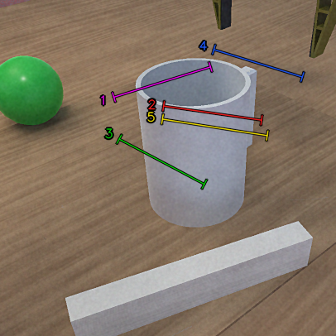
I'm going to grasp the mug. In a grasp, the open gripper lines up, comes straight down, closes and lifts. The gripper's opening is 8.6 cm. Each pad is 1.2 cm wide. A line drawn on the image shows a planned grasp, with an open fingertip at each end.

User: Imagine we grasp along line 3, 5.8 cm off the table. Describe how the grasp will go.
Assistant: It slips out as the fingers close.
